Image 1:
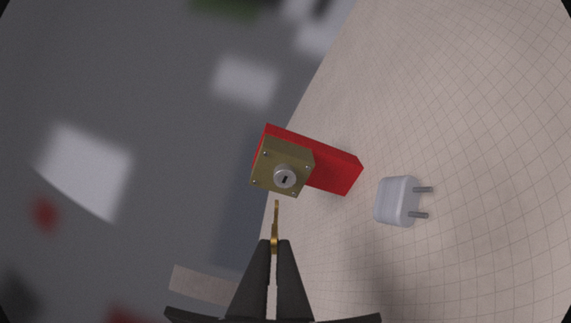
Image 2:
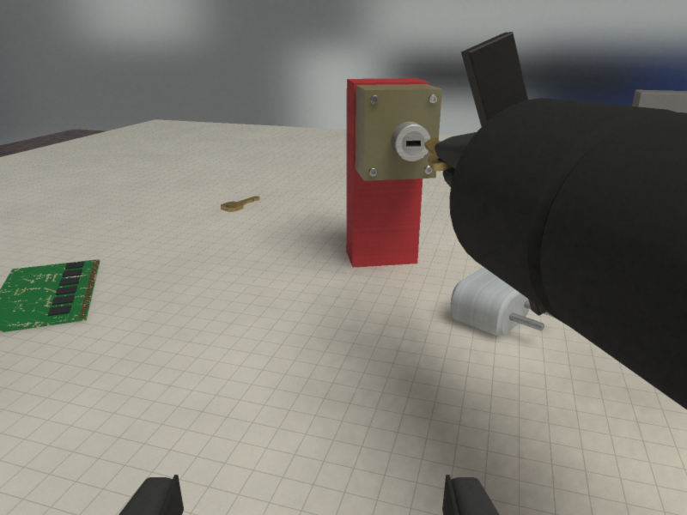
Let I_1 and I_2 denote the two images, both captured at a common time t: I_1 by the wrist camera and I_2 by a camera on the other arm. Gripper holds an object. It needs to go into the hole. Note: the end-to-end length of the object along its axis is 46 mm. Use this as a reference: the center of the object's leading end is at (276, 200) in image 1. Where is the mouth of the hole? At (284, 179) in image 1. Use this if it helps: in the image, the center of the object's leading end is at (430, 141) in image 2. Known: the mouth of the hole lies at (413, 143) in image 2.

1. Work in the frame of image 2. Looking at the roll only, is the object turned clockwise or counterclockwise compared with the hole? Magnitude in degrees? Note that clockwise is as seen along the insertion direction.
Counterclockwise, 21°

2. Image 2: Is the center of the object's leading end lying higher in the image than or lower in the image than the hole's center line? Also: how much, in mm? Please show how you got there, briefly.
Tip at (430, 141), hole at (413, 143)
Gap along the axis ≈ 32.2 mm
Pushed straight in, it lands at (414, 131)
Its miss has a component of 12.3 px up in the image
Scale that way ≈ 1.74 px/mm
Offset = 12.3 / 1.74 = 7.1 mm
Final answer: Higher, 7.1 mm
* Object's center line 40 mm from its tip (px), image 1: (274, 243)
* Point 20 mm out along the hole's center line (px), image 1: (285, 193)
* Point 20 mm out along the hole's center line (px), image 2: (423, 150)
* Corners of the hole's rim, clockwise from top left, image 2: (406, 140), (420, 140), (420, 146), (405, 146)
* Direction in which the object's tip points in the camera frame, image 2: [-0.09, -0.39, 0.91]
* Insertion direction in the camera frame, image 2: [-0.15, -0.39, 0.91]
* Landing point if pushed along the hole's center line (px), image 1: (277, 177)

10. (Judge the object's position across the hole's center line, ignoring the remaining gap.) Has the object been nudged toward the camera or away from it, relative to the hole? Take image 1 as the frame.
Toward it
